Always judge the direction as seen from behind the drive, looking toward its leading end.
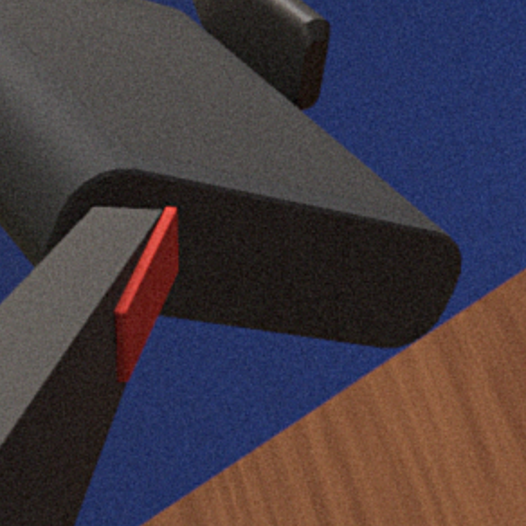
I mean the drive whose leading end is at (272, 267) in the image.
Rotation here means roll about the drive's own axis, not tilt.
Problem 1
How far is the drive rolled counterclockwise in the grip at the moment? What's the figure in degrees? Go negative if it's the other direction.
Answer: +18
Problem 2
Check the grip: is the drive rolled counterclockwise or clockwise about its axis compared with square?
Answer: Counterclockwise
